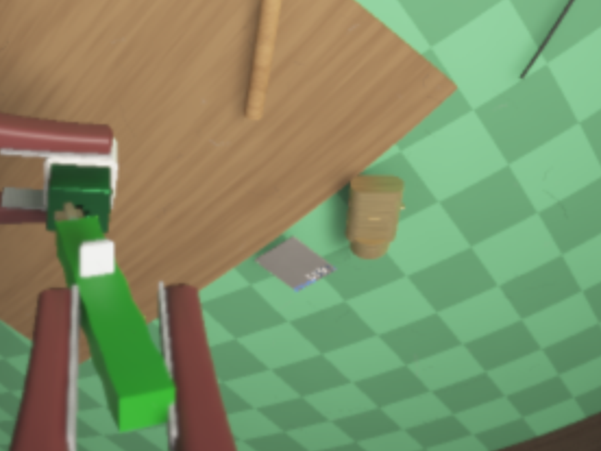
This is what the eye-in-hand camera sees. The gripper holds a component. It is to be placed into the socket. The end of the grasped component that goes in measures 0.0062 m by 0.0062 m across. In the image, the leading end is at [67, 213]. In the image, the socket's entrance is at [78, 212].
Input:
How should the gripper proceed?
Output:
Tilt the component's tail end 12.7° to the left and 13.7° further from the camera, pivoting on its leading end. Roll it 3.5° clockwise, as seen from its tail end. Move the component 2.8 mm to the right and 23.0 mm further from the camera. Then guide it straight in.
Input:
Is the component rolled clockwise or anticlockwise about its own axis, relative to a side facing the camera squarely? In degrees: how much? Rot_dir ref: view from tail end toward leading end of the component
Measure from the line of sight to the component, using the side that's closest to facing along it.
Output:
Unclear from this view: probably between 44.0° clockwise and 10.0° clockwise. I'd look again from closer, or from another side.
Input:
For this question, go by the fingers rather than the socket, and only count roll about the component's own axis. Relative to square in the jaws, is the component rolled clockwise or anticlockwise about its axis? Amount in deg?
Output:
Hard to tell from this view: somewhere between 17.0° clockwise and 18.0° anticlockwise. A closer look or another angle would help.
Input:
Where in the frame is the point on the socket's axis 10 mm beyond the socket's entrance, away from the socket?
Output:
[77, 237]
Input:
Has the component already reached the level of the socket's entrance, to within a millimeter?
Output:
no
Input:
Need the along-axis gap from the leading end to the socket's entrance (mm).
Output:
23.4
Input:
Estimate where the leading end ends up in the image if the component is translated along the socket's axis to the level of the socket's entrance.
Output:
[71, 152]
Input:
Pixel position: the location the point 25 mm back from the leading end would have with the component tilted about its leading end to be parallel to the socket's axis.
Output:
[63, 292]
